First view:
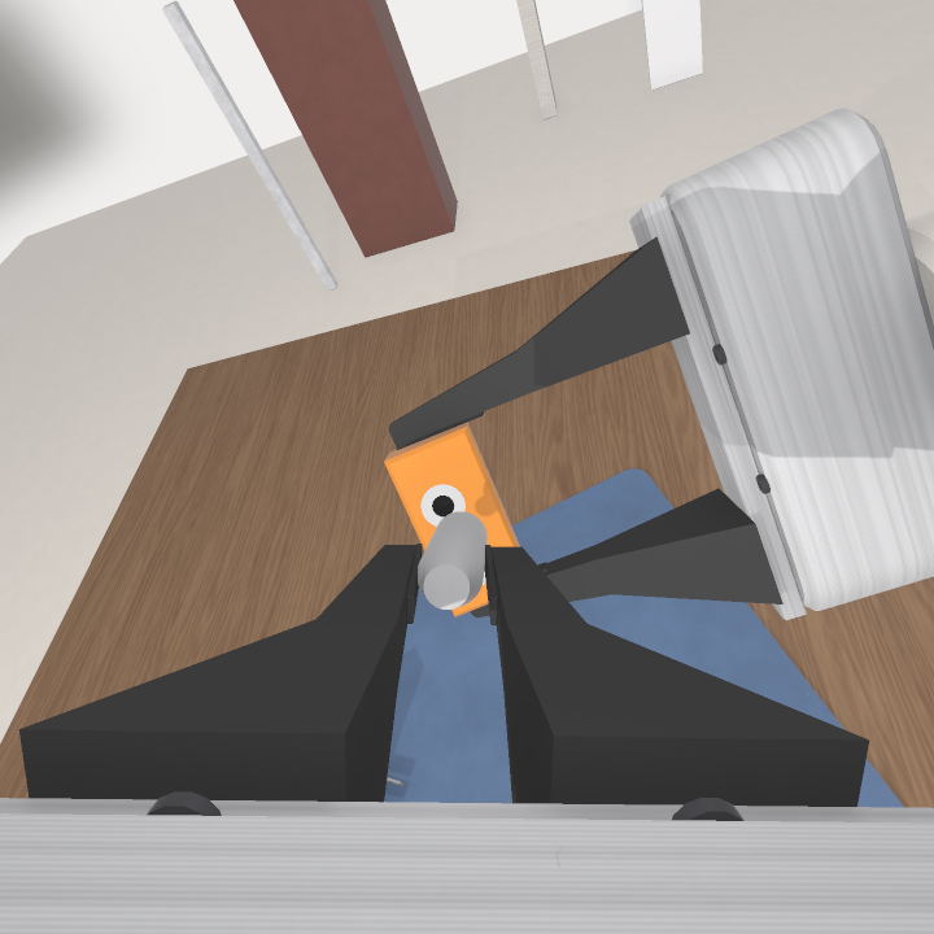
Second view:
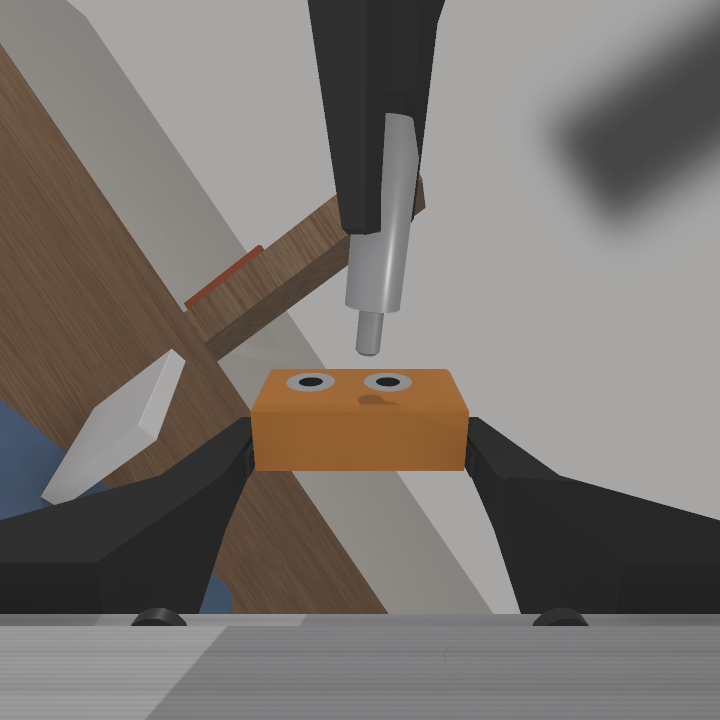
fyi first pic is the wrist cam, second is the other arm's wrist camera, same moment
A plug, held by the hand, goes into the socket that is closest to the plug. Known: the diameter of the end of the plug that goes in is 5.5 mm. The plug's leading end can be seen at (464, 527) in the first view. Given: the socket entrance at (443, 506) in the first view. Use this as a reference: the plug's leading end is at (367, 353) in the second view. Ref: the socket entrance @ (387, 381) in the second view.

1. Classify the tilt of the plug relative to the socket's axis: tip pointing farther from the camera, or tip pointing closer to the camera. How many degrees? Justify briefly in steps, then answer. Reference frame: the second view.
If it were straight, the plug would be seen about 71° from end-on
It's seen about 73° from end-on
Its rear end leans 73 - 71 = 2° farther from the camera, so its tip points closer to the camera
Final answer: 2° closer
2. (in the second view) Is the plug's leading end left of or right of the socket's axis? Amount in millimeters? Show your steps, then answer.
Tip at (367, 353), socket at (387, 381)
Gap along the axis ≈ 8.5 mm
Pushed straight in, it lands at (366, 387)
Its miss has a component of 20.9 px left
Scale that way ≈ 4.22 px/mm
Offset = 20.9 / 4.22 = 5.0 mm
Final answer: 5.0 mm left
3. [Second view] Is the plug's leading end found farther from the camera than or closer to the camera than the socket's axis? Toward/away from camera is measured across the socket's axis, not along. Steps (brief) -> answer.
The second view: tip at (367, 353), socket at (387, 381)
The first view: tip at (464, 527), socket at (443, 506)
Let g be the gap along the axis, d the offset away from the second view's camera, and s the offset to the right in the second view
s ≈ -4.9 mm
In the second view it looks 6.3 mm out along the axis: 0.92 g + 0.38 d + 0.01 s = 6.3
In the first view it looks 5.7 mm across the axis (right is positive): -0.89 d - 0.46 s = 5.7
Solving: g = 8.5 mm, d = -3.9 mm
Final answer: closer
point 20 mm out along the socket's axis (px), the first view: (440, 528)
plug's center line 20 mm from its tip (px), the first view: (458, 546)
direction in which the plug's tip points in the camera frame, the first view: [0.06, -0.11, 0.99]
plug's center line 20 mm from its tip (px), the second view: (376, 265)
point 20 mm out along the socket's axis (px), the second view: (389, 300)
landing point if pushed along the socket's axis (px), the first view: (463, 518)
